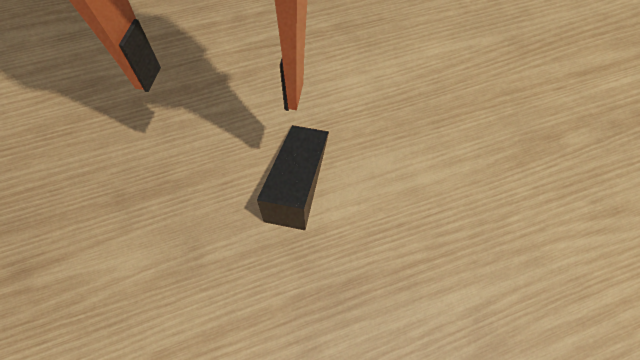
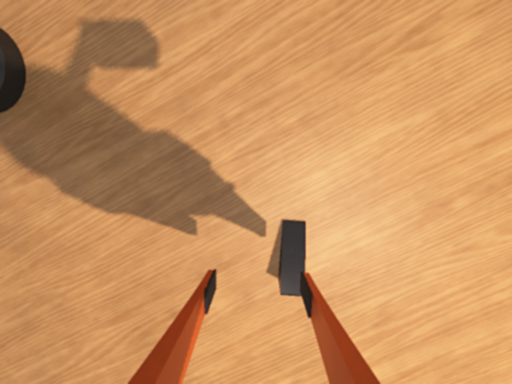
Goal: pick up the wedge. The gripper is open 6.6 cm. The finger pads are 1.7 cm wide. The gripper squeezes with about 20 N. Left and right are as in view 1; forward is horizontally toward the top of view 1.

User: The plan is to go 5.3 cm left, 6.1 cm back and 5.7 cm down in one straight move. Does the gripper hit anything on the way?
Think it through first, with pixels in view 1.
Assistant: Path of the gripper's tip: [220, 88] to [130, 249]
Height above the table: 6.5 cm to 0.9 cm
Nothing is in the way.
Answer: No.
